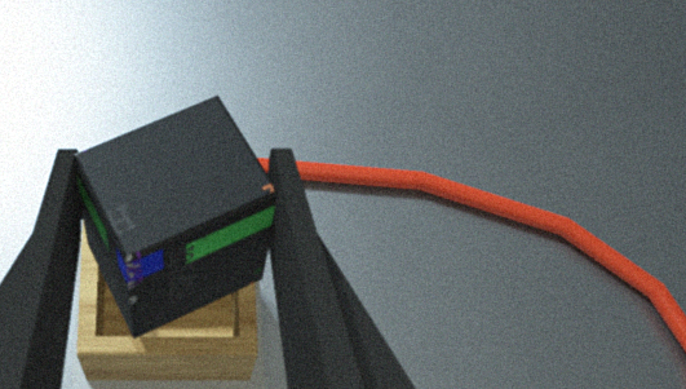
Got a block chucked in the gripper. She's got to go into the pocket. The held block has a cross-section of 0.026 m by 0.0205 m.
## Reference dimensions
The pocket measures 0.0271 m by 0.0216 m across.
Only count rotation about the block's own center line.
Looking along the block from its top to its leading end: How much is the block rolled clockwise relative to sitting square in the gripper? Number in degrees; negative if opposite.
-26
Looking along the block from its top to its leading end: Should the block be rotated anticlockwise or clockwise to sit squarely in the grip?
Clockwise
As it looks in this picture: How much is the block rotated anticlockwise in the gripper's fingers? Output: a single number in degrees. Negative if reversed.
+26
